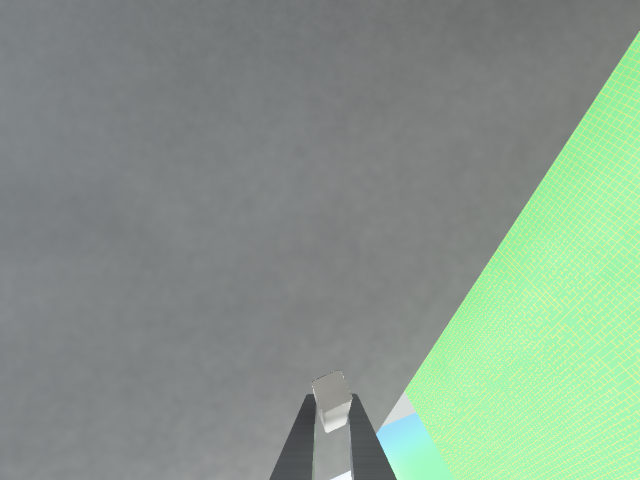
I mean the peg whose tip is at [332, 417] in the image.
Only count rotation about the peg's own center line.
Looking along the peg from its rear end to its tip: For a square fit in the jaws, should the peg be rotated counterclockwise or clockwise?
clockwise

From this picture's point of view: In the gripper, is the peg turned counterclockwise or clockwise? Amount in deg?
counterclockwise, 23°

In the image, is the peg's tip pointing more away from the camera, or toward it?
away

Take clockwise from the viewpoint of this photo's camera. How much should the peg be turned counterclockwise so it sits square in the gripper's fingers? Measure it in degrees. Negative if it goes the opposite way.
-23

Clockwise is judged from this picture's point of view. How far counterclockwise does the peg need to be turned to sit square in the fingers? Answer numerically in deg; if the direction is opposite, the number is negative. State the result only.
-23
